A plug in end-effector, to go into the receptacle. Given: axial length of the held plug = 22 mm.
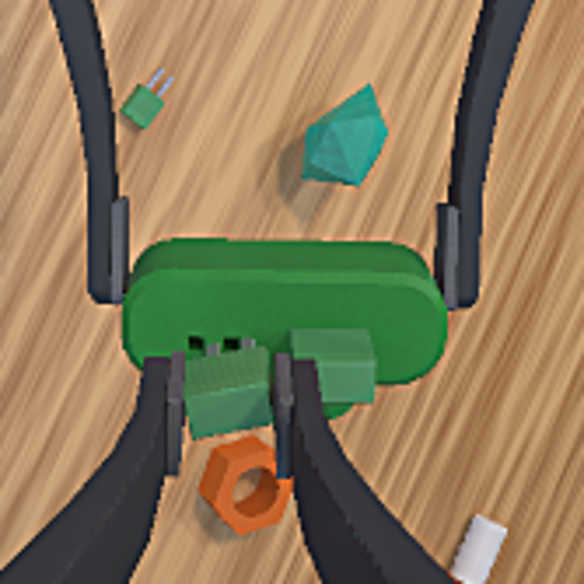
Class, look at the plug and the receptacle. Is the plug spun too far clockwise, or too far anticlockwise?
anticlockwise
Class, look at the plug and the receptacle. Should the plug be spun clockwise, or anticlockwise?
clockwise
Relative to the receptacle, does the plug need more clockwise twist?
Yes.
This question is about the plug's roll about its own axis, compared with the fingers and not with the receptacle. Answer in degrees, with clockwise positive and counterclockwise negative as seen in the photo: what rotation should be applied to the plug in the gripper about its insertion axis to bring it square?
+12.5°
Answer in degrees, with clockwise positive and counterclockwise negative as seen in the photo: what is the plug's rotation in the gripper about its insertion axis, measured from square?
-12.5°
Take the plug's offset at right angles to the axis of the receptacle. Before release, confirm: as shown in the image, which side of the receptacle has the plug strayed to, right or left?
Right
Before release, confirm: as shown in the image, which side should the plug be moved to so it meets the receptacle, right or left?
Left
